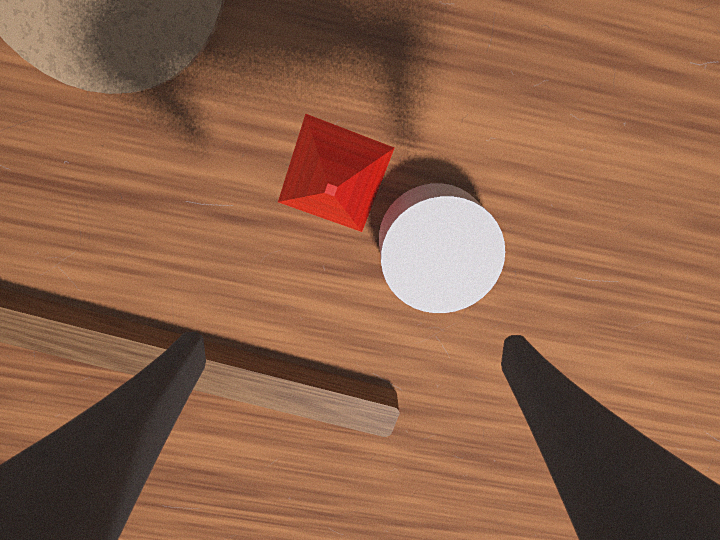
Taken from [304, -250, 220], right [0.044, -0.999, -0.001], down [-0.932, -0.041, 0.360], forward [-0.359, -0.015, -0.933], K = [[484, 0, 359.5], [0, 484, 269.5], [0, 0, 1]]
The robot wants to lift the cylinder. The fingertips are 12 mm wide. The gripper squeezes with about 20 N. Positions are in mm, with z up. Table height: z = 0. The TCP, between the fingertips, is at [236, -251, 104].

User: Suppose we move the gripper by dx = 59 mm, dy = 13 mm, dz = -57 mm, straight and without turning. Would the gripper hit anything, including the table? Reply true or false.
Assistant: false

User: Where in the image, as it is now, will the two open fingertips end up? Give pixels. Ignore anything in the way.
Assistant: [204, 111] and [445, 113]

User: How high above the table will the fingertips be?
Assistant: 47 mm

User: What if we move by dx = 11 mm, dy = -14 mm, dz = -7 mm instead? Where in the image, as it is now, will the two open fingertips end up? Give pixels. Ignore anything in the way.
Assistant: [258, 305] and [549, 308]

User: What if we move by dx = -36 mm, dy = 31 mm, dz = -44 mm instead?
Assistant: [165, 371] and [378, 373]

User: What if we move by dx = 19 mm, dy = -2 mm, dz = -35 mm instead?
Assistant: [238, 244] and [487, 246]

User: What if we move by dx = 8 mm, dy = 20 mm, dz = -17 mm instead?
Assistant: [152, 296] and [424, 298]

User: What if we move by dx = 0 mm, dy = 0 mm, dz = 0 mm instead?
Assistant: [204, 349] and [502, 351]

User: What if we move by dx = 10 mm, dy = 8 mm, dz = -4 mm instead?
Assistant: [178, 308] and [475, 310]

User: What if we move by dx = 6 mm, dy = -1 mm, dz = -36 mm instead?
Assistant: [238, 280] and [479, 283]
